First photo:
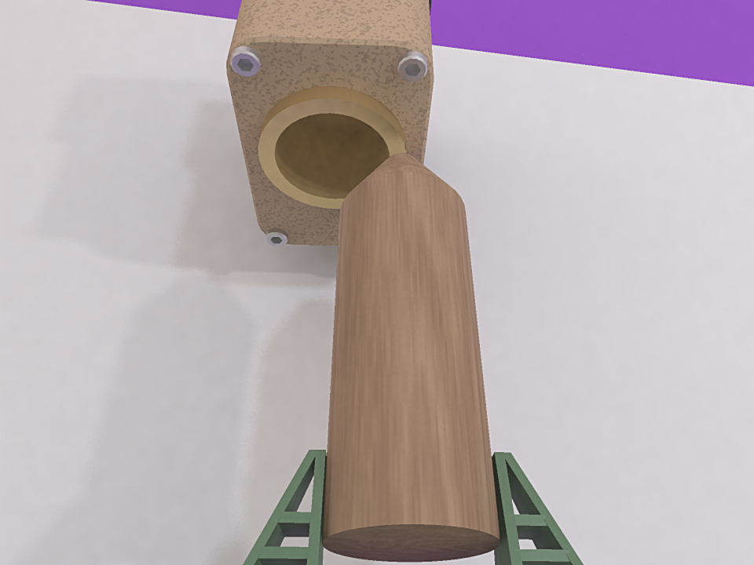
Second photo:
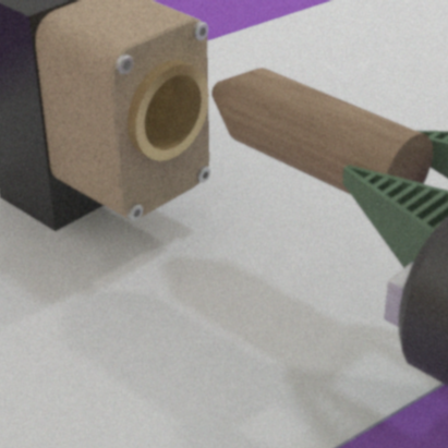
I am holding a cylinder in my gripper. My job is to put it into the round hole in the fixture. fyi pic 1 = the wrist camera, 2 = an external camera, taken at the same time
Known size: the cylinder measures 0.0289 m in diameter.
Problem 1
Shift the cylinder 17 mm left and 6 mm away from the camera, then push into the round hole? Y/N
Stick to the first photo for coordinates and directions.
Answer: Yes. It's already straight, so go ahead.
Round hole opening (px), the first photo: [332, 159]
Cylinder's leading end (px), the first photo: [401, 164]
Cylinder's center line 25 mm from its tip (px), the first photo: [403, 243]
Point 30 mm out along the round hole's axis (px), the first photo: [325, 250]
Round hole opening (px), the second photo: [173, 113]
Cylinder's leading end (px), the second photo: [218, 90]
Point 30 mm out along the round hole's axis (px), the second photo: [231, 140]
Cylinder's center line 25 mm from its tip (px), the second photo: [267, 112]
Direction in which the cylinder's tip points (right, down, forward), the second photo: [-0.74, -0.41, 0.54]
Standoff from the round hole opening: 7 mm
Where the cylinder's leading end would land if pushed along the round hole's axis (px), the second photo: [205, 84]
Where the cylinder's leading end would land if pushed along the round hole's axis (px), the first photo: [400, 145]
